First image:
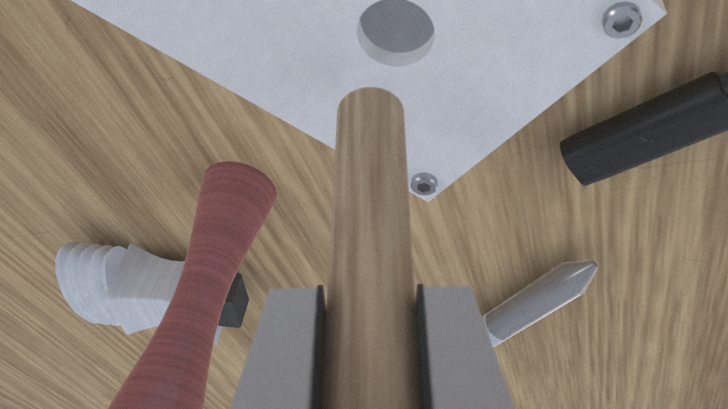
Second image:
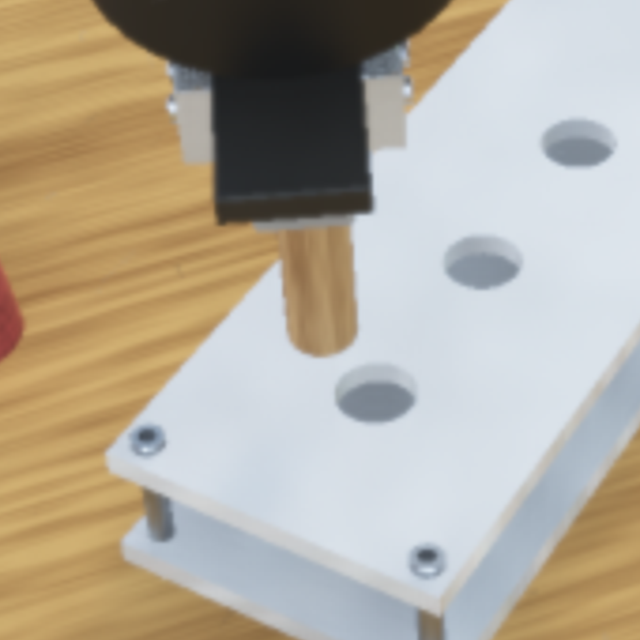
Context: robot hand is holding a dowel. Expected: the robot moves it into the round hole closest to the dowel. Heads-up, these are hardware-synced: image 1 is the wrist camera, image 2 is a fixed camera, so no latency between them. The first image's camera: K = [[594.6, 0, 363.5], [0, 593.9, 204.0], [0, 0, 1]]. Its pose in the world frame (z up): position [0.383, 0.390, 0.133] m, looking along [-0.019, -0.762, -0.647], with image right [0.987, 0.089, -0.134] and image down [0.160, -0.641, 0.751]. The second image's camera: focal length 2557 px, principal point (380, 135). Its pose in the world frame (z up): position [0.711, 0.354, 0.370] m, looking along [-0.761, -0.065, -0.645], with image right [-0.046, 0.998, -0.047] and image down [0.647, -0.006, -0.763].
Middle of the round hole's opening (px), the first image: (395, 34)
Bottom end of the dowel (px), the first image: (370, 113)
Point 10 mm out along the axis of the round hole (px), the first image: (390, 64)
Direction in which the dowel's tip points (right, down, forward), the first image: [0.01, -0.75, 0.66]
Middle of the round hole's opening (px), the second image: (376, 392)
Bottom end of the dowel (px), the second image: (322, 328)
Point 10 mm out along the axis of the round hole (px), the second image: (373, 354)
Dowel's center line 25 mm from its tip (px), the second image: (315, 240)
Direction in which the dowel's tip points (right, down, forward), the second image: [0.04, 0.67, 0.74]
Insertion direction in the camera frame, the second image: [0.05, 0.76, 0.65]
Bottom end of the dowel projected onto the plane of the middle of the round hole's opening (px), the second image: (327, 384)
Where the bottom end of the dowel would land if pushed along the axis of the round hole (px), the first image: (379, 69)
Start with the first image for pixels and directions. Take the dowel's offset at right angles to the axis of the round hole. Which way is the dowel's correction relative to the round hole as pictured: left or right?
Right
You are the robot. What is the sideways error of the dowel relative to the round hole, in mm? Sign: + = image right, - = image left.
-1.9 mm
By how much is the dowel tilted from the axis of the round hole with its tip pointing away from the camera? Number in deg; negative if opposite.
1
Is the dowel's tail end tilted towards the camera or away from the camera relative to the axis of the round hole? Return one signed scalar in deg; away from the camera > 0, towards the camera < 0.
-1
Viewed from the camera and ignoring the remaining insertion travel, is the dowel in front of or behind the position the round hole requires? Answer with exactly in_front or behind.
behind
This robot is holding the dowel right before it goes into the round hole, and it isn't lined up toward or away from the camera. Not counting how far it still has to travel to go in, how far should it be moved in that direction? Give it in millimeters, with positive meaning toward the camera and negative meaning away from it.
+9.2 mm
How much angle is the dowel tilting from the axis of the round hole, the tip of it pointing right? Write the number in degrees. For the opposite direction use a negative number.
-7
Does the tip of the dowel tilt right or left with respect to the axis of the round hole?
Left
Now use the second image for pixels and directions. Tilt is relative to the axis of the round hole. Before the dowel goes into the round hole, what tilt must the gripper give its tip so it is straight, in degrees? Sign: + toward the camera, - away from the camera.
+7°
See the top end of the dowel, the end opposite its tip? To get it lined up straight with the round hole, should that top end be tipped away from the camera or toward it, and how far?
Away from the camera, 7 degrees.
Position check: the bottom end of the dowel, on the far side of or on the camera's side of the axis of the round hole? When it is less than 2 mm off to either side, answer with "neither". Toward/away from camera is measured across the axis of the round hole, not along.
Far side
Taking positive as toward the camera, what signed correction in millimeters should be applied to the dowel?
+3.3 mm
